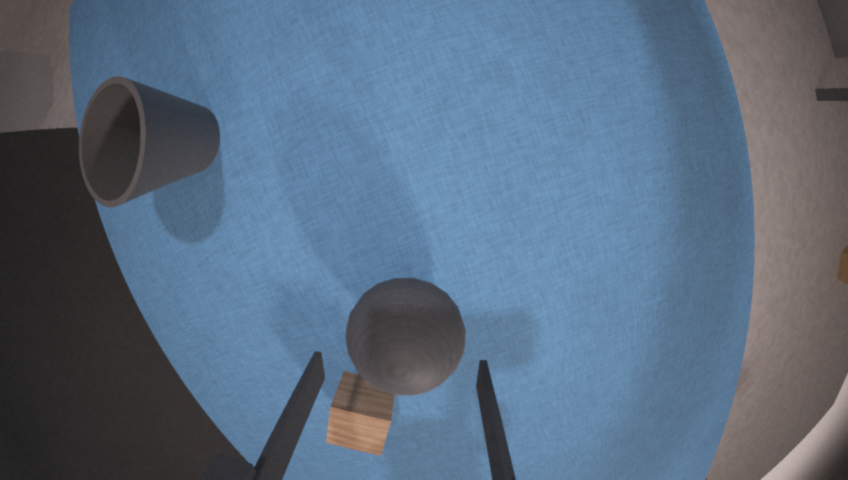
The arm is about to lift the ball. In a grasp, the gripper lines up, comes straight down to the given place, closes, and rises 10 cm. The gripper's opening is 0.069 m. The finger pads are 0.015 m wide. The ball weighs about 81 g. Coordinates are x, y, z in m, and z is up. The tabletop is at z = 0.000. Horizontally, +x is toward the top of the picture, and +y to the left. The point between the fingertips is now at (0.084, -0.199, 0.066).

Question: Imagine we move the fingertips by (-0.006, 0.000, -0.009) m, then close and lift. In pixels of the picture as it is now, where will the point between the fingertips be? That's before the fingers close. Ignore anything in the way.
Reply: (402, 368)

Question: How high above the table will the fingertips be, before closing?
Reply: 0.056 m

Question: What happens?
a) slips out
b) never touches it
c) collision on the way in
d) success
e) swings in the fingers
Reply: a
